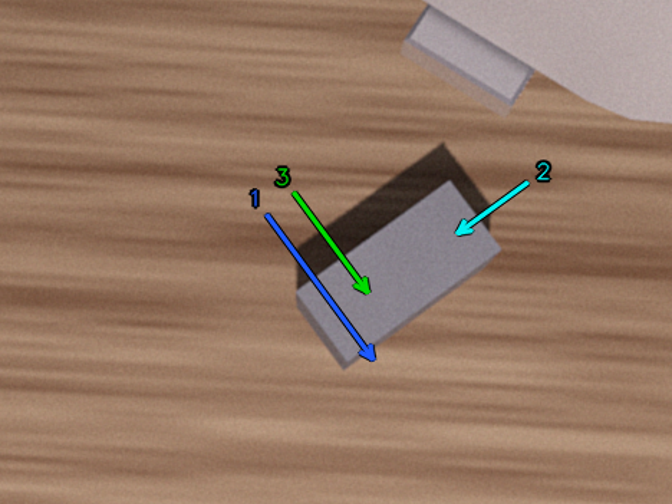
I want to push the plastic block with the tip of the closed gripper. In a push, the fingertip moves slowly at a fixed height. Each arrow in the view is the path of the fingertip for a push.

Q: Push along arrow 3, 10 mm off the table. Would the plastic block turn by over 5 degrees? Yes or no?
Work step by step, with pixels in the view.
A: The push goes from (294, 193) to (367, 291).
In the view, it goes mostly down.
The center of mass is at (394, 279). Projected to the push's height, it's at (392, 283).
The push's line passes left of the center of mass.
Pushing down, left of the center of mass, turns it counterclockwise.
Answer: Yes
